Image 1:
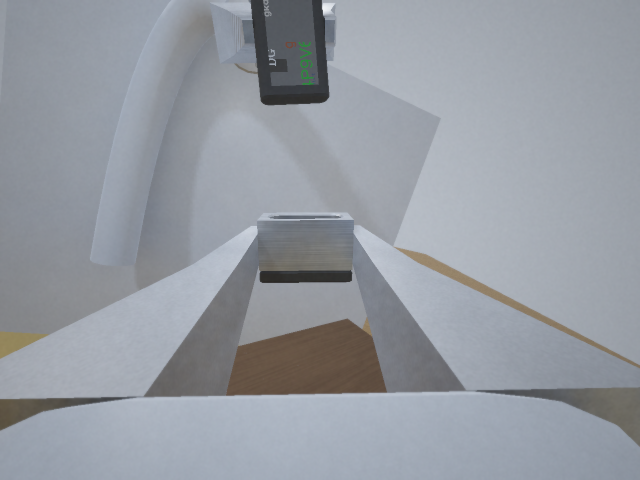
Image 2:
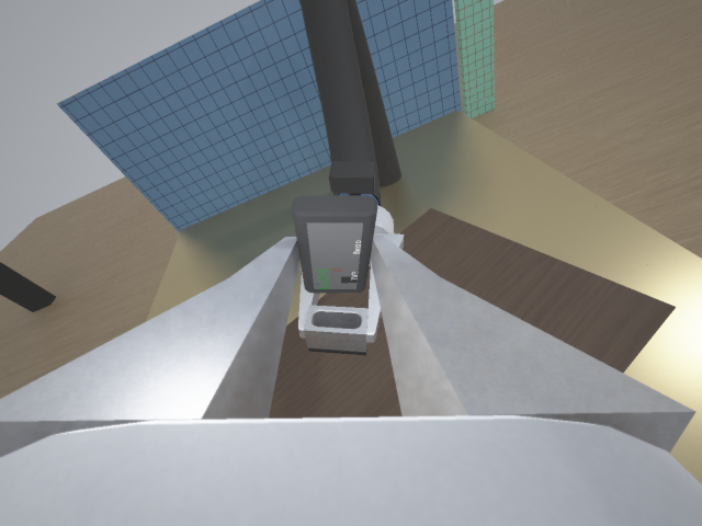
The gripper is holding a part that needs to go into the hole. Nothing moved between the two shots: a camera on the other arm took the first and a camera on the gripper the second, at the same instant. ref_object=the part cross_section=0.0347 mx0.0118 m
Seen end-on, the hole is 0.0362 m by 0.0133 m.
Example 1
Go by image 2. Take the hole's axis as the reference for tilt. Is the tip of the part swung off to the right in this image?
No.
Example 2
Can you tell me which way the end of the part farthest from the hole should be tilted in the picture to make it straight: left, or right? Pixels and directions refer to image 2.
Left
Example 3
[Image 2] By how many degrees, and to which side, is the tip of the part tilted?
3° to the left
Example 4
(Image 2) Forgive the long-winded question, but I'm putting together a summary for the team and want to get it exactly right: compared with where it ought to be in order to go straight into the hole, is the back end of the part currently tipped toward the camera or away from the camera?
Toward
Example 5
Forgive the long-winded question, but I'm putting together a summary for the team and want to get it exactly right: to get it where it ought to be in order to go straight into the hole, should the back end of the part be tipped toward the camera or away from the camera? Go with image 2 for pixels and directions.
Away
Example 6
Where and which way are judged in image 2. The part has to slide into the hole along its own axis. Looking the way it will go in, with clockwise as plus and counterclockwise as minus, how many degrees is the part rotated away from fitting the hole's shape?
-7°
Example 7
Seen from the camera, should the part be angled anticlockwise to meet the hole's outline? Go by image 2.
No
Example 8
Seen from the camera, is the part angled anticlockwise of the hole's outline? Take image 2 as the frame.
Yes
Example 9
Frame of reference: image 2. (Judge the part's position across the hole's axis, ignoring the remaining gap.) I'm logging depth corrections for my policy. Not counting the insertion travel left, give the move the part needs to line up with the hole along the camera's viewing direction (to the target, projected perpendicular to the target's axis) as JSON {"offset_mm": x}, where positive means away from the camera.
{"offset_mm": 15.1}
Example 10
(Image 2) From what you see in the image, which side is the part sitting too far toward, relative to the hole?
The right
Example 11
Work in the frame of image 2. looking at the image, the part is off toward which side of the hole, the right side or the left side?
the right side
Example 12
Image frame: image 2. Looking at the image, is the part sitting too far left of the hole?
No
